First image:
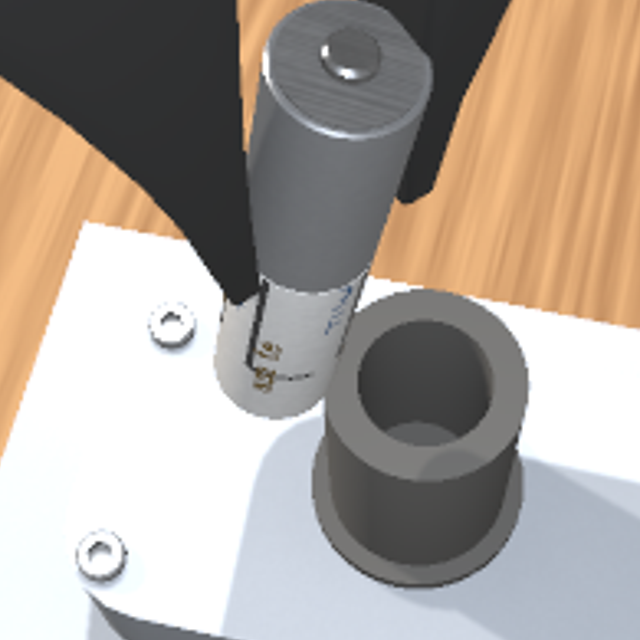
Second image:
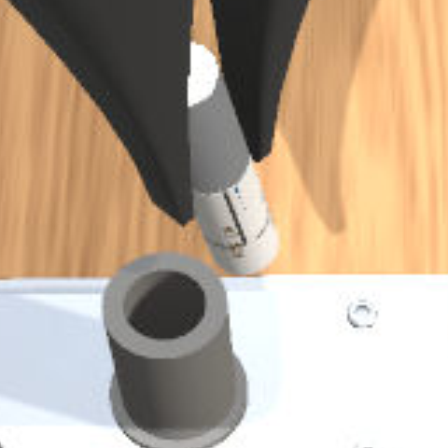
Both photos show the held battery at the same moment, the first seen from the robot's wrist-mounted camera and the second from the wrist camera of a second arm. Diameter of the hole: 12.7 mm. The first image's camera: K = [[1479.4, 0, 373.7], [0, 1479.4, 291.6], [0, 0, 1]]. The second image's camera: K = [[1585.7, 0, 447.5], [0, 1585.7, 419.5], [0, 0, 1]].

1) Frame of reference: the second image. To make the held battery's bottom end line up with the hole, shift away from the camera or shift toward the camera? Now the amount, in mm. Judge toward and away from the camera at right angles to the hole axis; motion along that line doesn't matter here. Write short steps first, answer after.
The second image: tip at [245, 246], hole at [164, 304]
The first image: tip at [273, 365], hole at [425, 382]
Let g be the gap along the axis, d the offset away from the second image's camera, and s the offset to the right in the second image
s ≈ 13.2 mm
In the second image it looks 7.0 mm out along the axis: 0.53 g + 0.85 d - 0.04 s = 7.0
In the first image it looks 0.3 mm out along the axis: 0.39 g - 0.92 d + 0.01 s = 0.3
Solving: g = 8.6 mm, d = 3.5 mm
Final answer: toward, 3.5 mm
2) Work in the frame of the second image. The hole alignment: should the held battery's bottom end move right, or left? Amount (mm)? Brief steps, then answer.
Tip at [245, 246], hole at [164, 304]
Gap along the axis ≈ 8.7 mm
Pushed straight in, it lands at [247, 276]
Its miss has a component of 85.6 px right
Scale that way ≈ 6.5 px/mm
Offset = 85.6 / 6.5 = 13.2 mm
Final answer: left, 13.2 mm
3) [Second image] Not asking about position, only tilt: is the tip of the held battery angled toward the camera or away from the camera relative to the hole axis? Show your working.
If it were straight, the held battery would be seen about 34° from end-on
It's seen about 32° from end-on
Its rear end leans 34 - 32 = 2° toward the camera, so its tip points away from the camera
Final answer: away
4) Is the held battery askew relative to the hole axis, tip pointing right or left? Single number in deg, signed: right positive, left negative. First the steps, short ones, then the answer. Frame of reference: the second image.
Tip at [245, 246]
30 mm back along its center line: [201, 135]
If it were straight, that would be at [236, 122]
The difference has a component of 35.9 px left
At about 7.49 px/mm, that's 35.9 / 7.49 = 4.8 mm
Its rear end leans asin(4.8 / 30) = 9° that way, so its tip points right
Final answer: 9
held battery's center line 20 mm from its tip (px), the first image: [301, 253]
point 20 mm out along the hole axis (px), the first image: [433, 286]
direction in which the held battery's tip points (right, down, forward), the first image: [-0.16, 0.46, 0.87]
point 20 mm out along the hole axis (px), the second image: [152, 231]
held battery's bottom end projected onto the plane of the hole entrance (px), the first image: [279, 402]
